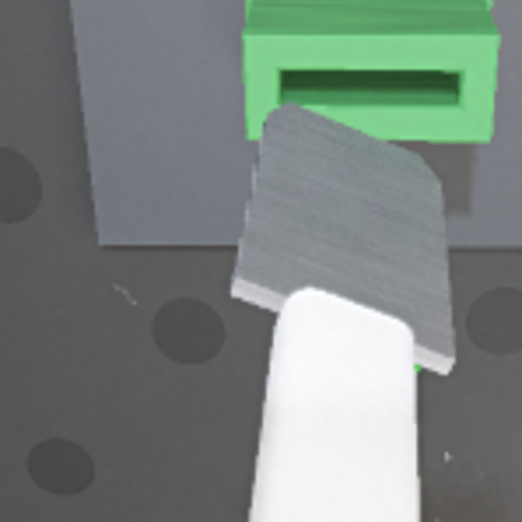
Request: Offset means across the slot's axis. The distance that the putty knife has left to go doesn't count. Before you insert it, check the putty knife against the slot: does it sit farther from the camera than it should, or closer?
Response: Closer
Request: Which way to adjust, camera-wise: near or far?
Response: Far.
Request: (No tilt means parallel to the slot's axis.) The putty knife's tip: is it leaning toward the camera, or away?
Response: toward
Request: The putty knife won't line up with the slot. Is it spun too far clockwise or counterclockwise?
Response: It's spun 22° too far clockwise.
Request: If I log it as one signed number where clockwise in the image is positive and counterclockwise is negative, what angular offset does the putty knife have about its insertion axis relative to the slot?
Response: 22°
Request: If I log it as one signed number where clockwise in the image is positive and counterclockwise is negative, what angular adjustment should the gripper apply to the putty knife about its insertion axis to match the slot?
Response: -22°
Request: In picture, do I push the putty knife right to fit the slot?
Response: Yes
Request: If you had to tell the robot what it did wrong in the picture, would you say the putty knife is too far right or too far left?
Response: I'd say it's too far left.
